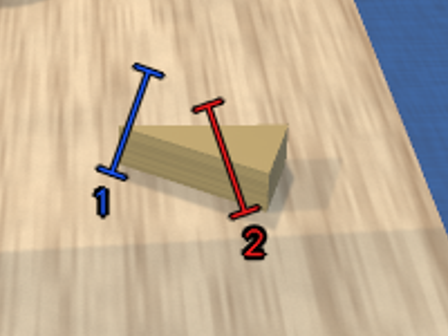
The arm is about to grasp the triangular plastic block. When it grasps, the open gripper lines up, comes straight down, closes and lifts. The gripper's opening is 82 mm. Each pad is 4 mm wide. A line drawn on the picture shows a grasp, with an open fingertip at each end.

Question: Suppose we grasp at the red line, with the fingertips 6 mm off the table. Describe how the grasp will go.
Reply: It's held firmly, and lifts cleanly.
